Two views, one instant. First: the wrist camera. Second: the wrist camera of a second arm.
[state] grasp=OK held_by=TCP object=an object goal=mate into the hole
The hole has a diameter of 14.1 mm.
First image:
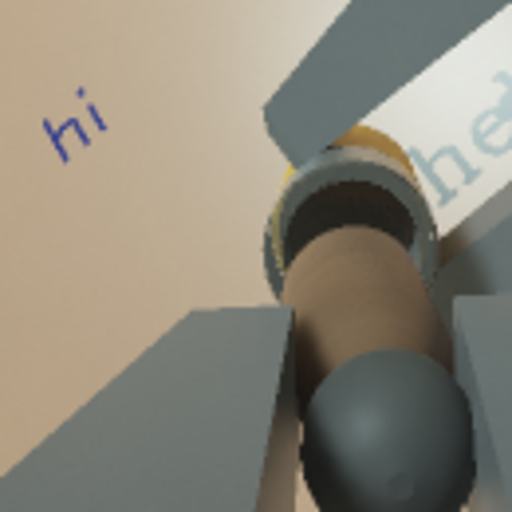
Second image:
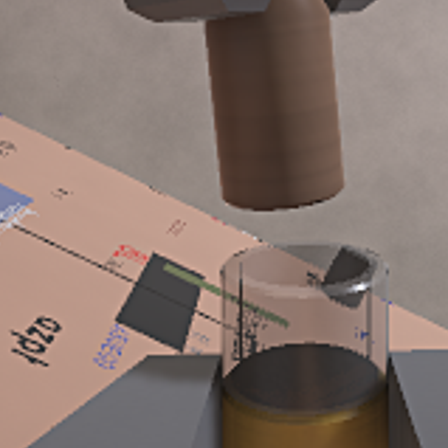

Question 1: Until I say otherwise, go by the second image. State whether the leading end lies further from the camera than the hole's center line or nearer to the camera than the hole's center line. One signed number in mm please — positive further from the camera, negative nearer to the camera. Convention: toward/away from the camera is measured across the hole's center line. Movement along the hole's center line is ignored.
1.7

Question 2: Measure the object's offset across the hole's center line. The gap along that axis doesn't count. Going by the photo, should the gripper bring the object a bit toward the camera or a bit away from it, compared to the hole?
A bit toward the camera, 1.7 mm.

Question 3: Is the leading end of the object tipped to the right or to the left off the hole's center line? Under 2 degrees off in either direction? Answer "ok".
Right

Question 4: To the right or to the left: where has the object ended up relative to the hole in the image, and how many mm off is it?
To the left, 2.2 mm

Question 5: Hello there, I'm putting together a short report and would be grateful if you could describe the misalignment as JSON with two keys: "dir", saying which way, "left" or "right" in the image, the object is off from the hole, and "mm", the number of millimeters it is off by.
{"dir": "left", "mm": 2.2}

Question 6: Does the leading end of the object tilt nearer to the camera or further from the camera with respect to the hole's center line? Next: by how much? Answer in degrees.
Further, 1 degree

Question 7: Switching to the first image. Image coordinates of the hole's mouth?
[351, 250]

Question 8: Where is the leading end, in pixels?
[352, 296]

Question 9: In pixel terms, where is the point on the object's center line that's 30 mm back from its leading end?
[385, 426]

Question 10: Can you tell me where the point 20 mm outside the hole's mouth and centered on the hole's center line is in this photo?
[352, 300]

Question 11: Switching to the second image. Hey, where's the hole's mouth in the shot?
[304, 264]

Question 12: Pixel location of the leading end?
[283, 194]

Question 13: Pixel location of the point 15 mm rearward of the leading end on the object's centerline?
[270, 58]

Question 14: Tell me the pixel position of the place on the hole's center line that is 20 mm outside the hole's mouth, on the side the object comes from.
[303, 79]

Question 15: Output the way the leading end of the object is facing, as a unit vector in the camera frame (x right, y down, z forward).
[0.09, 0.99, 0.08]

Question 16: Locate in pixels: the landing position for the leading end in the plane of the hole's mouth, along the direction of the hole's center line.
[284, 259]

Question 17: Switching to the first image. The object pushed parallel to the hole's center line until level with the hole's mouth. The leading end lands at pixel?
[352, 278]

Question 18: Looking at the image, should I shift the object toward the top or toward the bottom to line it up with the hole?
Shift it toward the top of the image.

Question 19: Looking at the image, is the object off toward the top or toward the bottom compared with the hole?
It's off toward the bottom of the image.
